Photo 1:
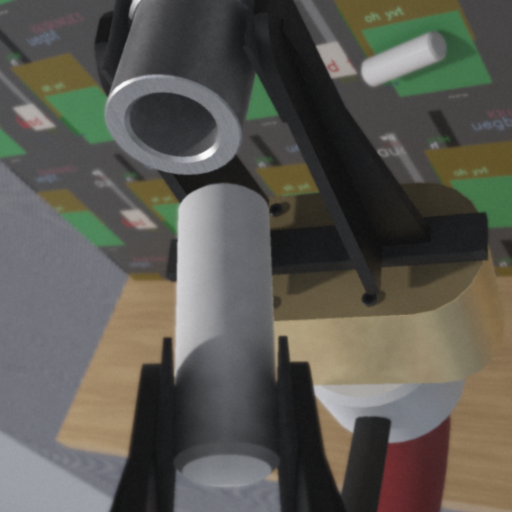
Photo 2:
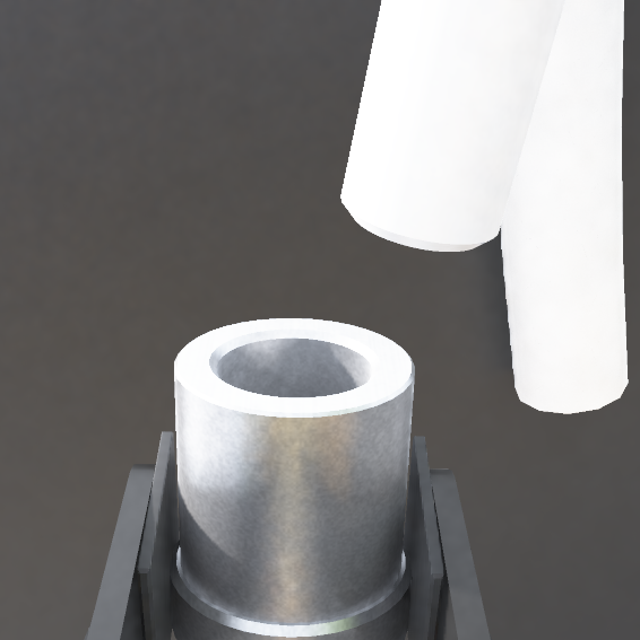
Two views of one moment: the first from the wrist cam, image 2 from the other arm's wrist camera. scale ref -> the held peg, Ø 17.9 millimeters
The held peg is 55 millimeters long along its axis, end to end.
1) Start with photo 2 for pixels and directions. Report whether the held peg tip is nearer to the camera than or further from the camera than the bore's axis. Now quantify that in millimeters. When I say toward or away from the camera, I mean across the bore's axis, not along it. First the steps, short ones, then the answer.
Photo 2: leading end at (416, 224), bore at (294, 361)
Photo 1: leading end at (223, 207), bore at (172, 129)
Let g be the gap along the axis, d the offset away from photo 2's camera, and s the offset to the right in photo 2
s ≈ 13.6 mm
In photo 2 it looks 15.5 mm out along the axis: 0.92 g + 0.4 d - 0.02 s = 15.5
In photo 1 it looks 11.8 mm out along the axis: 0.75 g - 0.57 d - 0.34 s = 11.8
Solving: g = 18.9 mm, d = -4.0 mm
=> 4.0 mm nearer
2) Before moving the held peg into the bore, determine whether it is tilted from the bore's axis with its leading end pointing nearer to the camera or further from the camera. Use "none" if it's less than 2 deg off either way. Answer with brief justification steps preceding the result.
If it were straight, the held peg would be seen about 74° from end-on
It's seen about 71° from end-on
Its rear end leans 74 - 71 = 3° nearer to the camera, so its leading end points further from the camera
=> further
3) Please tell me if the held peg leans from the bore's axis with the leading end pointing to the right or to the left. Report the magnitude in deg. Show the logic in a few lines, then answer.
Leading end at (416, 224)
20 mm back along its center line: (461, 42)
If it were straight, that would be at (429, 37)
The difference has a component of 32.2 px to the right
At about 9.74 px/mm, that's 32.2 / 9.74 = 3.3 mm
Its rear end leans asin(3.3 / 20) = 9° that way, so its leading end points to the left
=> 9 deg left
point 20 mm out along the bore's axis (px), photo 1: (153, 202)
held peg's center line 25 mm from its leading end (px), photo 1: (225, 314)
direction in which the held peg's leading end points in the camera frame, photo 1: [-0.02, -0.86, 0.52]
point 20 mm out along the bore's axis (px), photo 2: (297, 201)
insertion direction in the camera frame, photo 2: [-0.02, 0.90, 0.44]
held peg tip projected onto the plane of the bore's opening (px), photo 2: (406, 378)
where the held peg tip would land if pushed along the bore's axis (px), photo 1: (238, 136)
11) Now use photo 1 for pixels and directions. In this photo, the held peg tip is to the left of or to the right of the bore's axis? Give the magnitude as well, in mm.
13.8 mm right
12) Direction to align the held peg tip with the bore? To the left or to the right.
left
